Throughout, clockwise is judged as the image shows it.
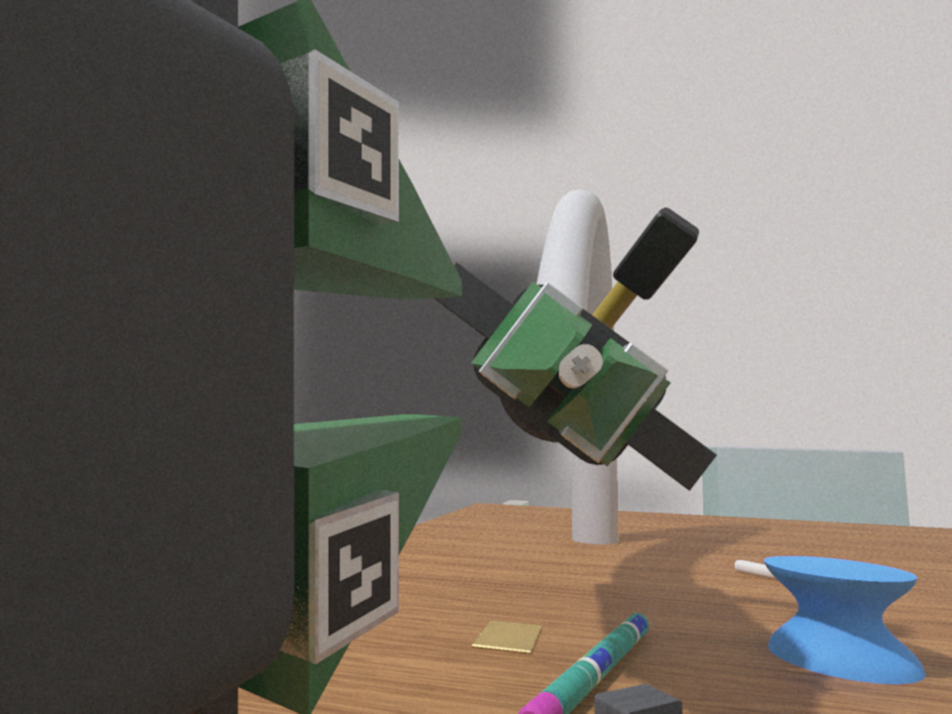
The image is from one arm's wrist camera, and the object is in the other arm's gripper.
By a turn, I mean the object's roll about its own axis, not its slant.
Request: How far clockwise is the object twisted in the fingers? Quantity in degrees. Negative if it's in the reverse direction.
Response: +12
